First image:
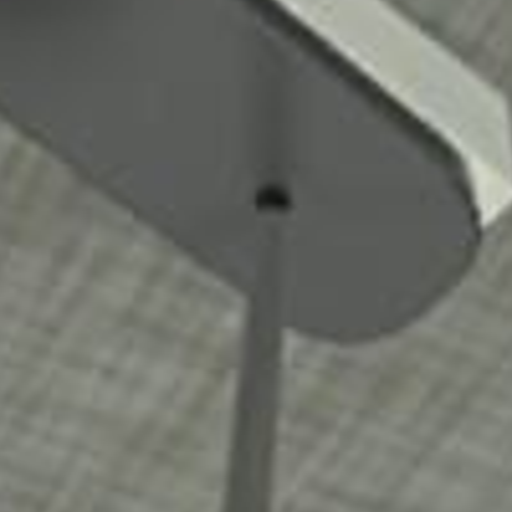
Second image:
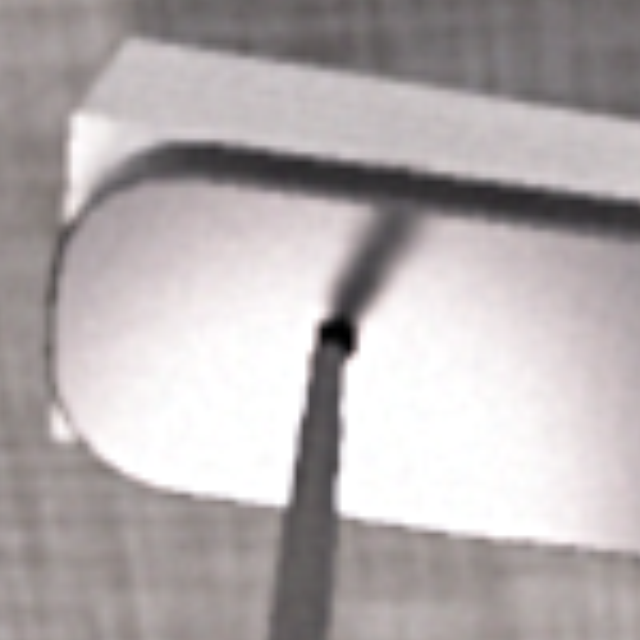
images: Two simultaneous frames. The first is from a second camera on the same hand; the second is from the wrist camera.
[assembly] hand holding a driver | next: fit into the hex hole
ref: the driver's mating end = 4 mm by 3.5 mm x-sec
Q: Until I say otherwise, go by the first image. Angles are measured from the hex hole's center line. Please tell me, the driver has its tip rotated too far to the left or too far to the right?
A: Too far to the right.
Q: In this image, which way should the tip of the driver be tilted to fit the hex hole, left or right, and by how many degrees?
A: Left, 1.8 degrees
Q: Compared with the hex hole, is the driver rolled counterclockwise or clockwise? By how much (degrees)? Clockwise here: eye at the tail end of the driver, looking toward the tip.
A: Can't tell exactly from this view: somewhere between 19.0° clockwise and 12.0° counterclockwise. A closer look or another angle would help.
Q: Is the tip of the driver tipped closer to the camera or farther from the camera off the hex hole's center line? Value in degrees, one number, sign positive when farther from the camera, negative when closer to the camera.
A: 6.3
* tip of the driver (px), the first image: x=273, y=223
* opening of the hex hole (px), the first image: x=272, y=200
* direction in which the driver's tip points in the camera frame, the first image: [0.05, -0.47, 0.88]
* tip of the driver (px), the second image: x=327, y=363
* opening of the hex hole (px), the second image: x=337, y=339
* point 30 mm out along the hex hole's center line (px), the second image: x=279, y=499
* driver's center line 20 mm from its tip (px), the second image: x=314, y=489
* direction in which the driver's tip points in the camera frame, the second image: [0.05, -0.47, 0.88]
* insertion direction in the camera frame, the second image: [0.14, -0.40, 0.90]
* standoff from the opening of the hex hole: 5 mm
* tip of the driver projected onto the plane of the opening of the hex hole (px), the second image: x=335, y=340
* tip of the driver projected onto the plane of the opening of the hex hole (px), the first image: x=274, y=200
